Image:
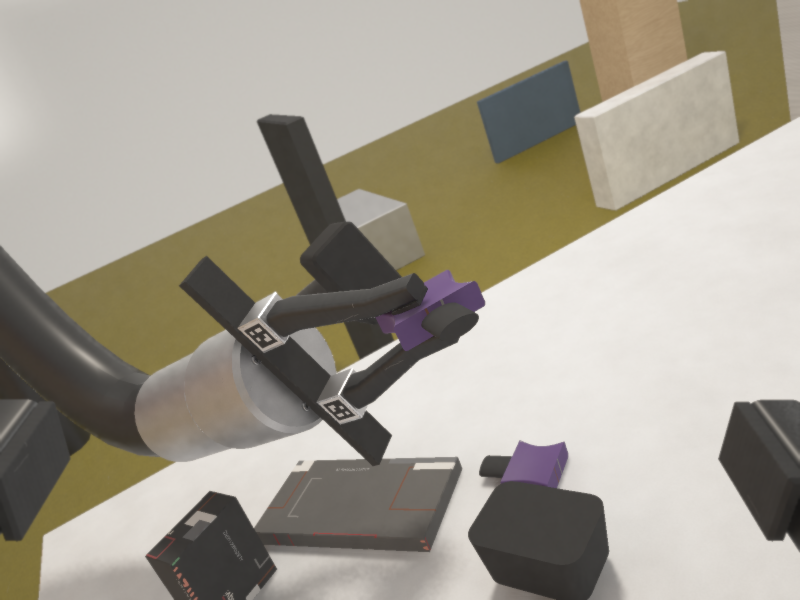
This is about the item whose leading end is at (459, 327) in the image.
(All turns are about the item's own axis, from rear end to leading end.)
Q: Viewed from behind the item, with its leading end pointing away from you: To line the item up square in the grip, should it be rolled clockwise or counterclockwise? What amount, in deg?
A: 16 degrees clockwise
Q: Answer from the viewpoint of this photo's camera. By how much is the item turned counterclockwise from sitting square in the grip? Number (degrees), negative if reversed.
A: -16
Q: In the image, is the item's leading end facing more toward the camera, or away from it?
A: Toward
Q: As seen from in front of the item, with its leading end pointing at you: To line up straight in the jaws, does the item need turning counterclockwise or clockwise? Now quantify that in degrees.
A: 16 degrees counterclockwise
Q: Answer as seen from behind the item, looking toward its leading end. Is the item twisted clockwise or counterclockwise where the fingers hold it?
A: Counterclockwise
